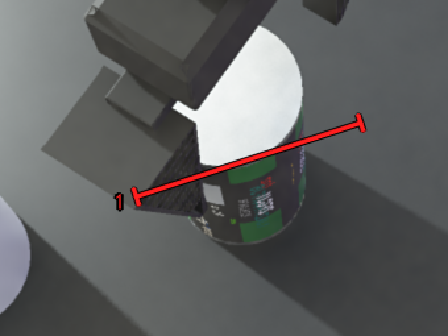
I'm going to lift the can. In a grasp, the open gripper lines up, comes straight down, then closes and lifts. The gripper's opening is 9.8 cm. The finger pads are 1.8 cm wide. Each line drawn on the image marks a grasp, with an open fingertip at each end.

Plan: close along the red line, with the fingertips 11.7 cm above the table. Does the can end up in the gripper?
No.
